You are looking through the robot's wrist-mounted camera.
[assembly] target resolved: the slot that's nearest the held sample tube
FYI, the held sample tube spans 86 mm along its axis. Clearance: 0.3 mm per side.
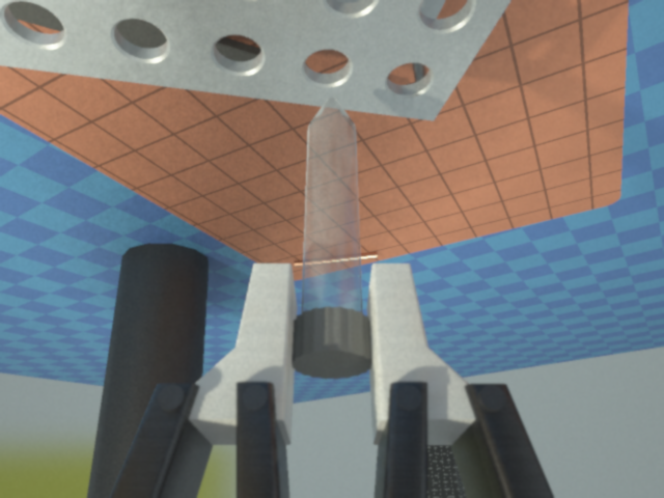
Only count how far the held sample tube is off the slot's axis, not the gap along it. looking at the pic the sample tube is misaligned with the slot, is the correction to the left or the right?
to the left
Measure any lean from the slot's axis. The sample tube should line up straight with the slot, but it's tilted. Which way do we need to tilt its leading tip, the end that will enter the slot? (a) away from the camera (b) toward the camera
b
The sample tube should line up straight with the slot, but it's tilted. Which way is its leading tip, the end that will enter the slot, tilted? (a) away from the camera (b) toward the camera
a
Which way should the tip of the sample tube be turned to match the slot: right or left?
Left
